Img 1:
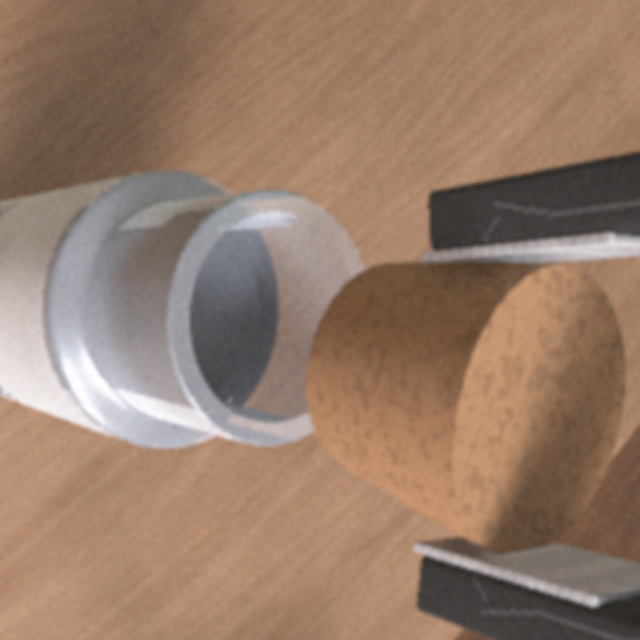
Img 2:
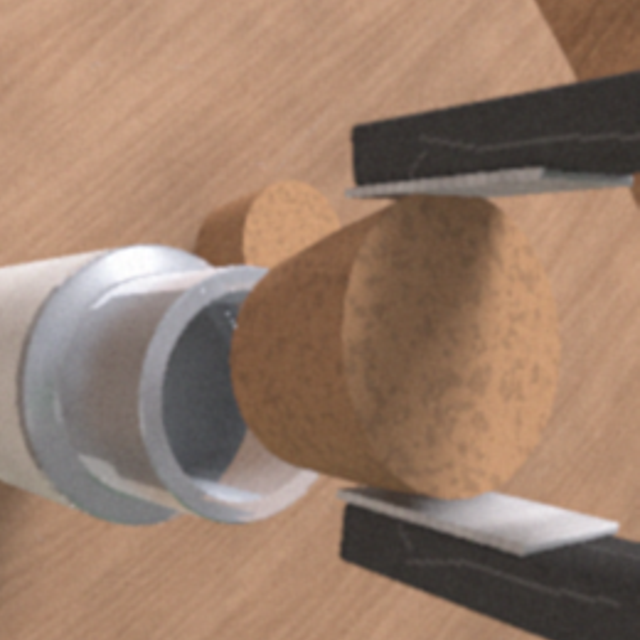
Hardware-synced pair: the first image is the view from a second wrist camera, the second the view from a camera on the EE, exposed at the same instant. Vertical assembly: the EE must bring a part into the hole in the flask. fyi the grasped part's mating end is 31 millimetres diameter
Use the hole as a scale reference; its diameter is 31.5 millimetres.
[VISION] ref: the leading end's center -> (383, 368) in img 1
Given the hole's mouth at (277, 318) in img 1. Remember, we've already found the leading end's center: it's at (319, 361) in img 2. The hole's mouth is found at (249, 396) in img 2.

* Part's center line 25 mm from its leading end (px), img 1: (517, 406)
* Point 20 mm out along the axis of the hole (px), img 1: (356, 324)
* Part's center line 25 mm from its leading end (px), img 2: (433, 345)
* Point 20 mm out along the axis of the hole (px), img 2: (325, 403)
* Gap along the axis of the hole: 22.6 mm
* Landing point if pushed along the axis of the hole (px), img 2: (232, 358)
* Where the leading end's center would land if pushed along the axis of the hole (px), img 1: (293, 355)
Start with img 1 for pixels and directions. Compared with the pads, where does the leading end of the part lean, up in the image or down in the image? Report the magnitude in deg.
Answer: Up, 8 deg
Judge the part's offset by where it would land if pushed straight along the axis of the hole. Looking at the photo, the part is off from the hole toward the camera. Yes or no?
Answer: No
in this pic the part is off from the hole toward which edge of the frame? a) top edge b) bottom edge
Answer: b
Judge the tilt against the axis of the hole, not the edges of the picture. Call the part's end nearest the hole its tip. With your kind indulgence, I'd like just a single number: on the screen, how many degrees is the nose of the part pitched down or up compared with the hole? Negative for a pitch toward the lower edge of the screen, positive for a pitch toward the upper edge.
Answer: +5°
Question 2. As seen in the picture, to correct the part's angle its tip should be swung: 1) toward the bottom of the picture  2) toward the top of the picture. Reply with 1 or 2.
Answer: 1
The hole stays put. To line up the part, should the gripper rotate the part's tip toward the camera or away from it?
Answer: Rotate the tip 4° away from the camera.
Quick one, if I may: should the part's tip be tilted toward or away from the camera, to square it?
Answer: Away
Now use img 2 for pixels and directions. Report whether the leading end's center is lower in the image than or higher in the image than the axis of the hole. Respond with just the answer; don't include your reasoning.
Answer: Higher
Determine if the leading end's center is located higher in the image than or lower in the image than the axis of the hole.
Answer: Higher
